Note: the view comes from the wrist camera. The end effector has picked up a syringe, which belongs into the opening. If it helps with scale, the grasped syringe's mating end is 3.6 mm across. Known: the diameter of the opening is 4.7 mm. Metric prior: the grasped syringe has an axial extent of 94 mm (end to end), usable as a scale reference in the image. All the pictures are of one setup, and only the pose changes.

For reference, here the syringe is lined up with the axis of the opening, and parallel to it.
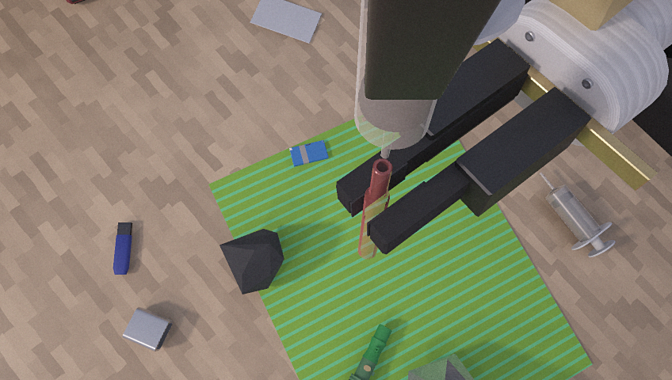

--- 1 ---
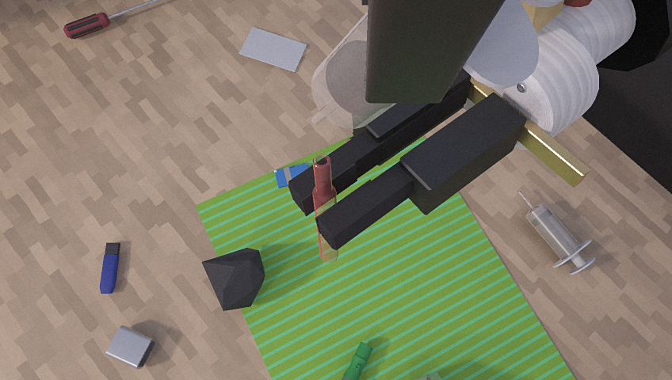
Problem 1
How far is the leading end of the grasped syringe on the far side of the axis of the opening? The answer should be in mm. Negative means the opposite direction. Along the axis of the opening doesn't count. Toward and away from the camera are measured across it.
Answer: -0.1

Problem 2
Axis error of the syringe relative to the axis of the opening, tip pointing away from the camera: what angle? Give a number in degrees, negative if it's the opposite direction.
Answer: 18

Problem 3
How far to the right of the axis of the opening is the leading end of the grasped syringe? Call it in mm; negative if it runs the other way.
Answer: -1.2

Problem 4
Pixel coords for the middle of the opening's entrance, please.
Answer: (321, 160)

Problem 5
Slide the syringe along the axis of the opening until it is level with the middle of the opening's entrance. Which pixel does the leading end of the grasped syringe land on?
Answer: (318, 160)

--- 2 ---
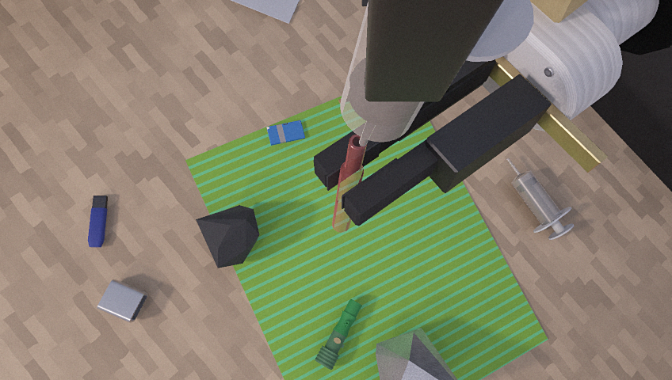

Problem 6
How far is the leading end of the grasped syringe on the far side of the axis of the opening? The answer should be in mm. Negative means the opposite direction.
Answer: -9.5

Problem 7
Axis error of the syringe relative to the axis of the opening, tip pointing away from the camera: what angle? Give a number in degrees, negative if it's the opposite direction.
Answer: 1

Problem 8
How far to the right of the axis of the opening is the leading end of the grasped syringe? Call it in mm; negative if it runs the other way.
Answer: 1.8

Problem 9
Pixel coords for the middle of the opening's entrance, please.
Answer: (358, 141)

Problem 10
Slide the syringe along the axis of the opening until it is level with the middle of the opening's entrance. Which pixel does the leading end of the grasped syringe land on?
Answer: (358, 163)

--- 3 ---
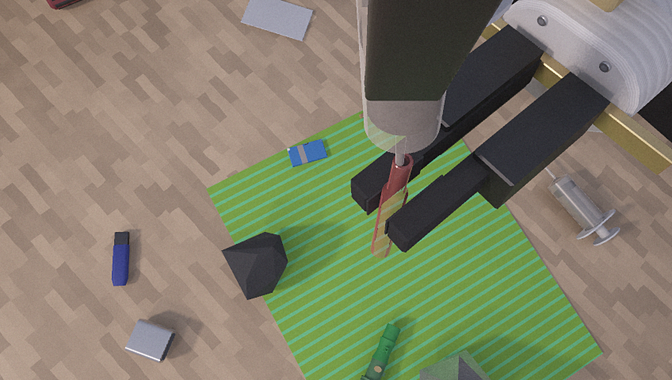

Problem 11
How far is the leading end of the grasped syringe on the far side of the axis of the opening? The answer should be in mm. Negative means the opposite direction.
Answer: -1.6

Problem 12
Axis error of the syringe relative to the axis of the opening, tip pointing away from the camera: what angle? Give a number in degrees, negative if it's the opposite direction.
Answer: -1

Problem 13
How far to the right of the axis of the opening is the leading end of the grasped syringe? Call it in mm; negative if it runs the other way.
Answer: -1.1

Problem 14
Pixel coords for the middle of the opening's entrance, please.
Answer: (403, 160)

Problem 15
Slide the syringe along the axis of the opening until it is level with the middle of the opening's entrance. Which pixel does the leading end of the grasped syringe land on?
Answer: (399, 163)

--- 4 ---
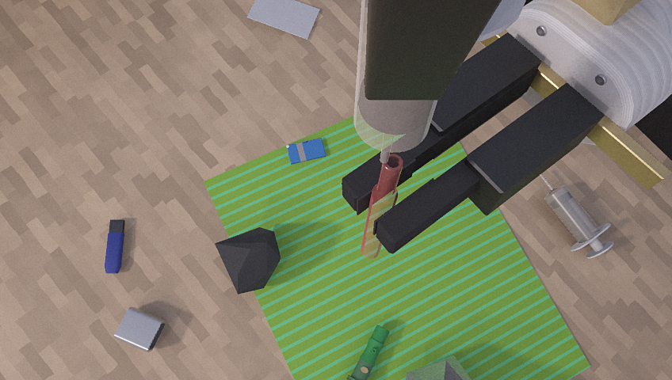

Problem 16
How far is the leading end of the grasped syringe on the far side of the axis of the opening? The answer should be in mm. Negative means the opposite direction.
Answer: -0.9

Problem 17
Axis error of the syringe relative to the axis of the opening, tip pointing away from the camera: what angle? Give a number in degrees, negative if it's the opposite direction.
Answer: -1

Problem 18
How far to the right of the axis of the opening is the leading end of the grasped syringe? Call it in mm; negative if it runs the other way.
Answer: -3.3

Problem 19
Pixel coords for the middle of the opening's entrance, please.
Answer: (393, 162)

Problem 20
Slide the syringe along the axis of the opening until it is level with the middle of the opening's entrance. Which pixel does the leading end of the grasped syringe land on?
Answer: (383, 162)

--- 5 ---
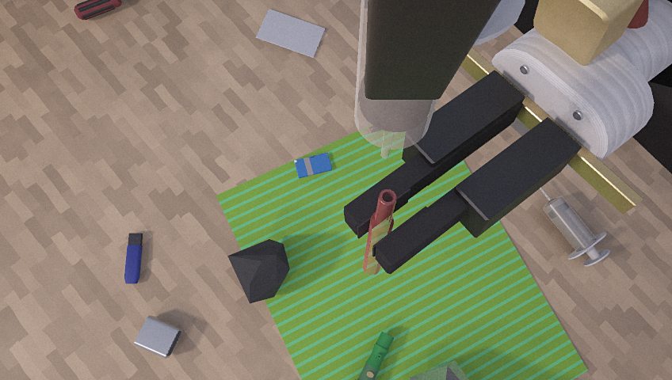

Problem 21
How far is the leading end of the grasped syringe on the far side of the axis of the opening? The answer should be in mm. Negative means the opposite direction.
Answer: 2.8

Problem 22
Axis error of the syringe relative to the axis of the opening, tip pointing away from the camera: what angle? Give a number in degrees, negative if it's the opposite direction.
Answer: 0

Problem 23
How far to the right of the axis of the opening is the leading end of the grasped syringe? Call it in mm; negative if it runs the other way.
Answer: -4.3

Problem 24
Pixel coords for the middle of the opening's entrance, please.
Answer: (387, 196)

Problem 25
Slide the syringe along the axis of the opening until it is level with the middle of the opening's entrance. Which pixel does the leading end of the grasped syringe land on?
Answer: (378, 188)

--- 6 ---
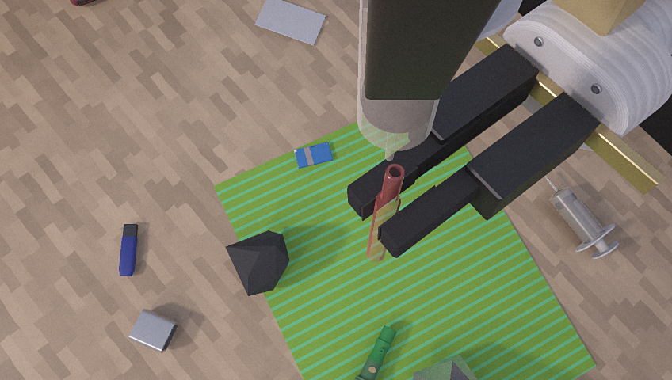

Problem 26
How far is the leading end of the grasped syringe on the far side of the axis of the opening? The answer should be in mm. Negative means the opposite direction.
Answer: -0.9

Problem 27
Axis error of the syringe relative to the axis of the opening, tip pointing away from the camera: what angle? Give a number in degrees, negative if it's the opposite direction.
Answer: 0

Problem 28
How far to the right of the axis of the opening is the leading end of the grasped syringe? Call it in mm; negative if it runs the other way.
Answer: -3.3

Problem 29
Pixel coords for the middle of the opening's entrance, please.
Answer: (395, 171)

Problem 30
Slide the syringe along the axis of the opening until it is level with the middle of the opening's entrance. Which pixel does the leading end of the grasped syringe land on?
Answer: (386, 171)
